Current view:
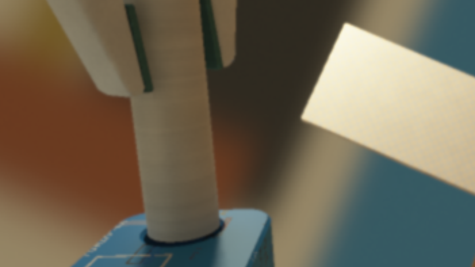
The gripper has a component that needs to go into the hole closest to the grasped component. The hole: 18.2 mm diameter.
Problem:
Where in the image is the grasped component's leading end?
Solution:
[184, 227]
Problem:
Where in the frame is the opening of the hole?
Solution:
[183, 229]
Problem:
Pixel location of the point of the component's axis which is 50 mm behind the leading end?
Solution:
[160, 12]
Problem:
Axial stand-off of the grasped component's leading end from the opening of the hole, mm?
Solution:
1 mm
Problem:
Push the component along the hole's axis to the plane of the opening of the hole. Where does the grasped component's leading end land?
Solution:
[184, 230]
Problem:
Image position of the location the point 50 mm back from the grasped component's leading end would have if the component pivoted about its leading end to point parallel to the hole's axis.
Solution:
[160, 12]
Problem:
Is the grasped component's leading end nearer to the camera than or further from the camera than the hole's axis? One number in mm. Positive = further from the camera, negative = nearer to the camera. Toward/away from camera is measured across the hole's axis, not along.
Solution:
-1
